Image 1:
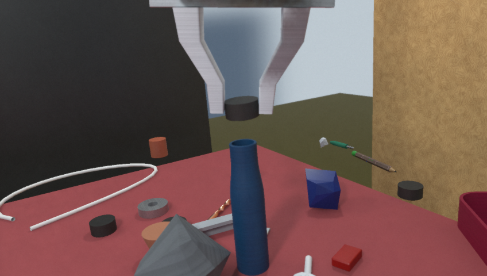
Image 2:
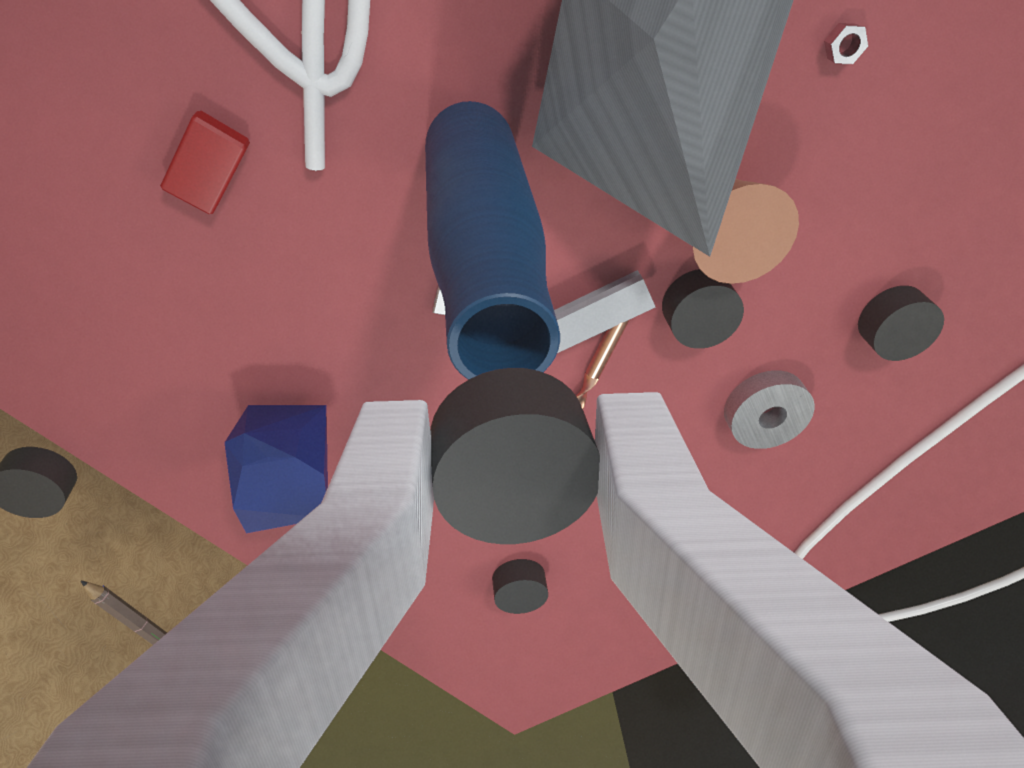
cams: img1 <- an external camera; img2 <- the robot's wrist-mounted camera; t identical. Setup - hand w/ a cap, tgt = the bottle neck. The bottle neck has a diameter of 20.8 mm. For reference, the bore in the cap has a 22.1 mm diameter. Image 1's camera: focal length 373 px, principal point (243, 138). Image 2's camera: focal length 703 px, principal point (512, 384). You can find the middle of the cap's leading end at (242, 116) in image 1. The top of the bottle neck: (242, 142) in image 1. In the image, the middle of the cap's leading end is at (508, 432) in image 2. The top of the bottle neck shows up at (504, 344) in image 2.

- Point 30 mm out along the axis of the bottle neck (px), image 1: (239, 103)
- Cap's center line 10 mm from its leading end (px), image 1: (241, 103)
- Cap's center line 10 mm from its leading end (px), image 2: (516, 473)
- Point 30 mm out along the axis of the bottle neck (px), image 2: (524, 457)
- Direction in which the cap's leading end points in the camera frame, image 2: [-0.13, -0.55, 0.82]
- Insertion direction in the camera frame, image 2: [-0.11, -0.60, 0.79]
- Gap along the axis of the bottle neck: 19.3 mm
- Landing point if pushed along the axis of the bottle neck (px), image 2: (497, 364)
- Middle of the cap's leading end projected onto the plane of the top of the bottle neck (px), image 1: (244, 140)
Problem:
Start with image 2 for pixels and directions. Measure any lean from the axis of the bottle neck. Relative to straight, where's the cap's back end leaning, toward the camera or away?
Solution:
It's leaning toward the camera.
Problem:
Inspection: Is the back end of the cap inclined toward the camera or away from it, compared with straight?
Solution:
The back end is inclined 3° toward the camera.
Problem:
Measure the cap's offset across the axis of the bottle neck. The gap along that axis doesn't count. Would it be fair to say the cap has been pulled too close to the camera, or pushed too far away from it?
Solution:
pushed
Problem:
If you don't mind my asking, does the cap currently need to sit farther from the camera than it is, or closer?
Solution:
closer
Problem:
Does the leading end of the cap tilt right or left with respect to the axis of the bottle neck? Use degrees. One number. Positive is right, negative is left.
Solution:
-2
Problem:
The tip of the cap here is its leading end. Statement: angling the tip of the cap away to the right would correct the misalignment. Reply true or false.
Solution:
true
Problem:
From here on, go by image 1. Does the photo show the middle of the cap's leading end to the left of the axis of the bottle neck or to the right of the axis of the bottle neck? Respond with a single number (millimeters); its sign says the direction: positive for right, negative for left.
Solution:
1.6
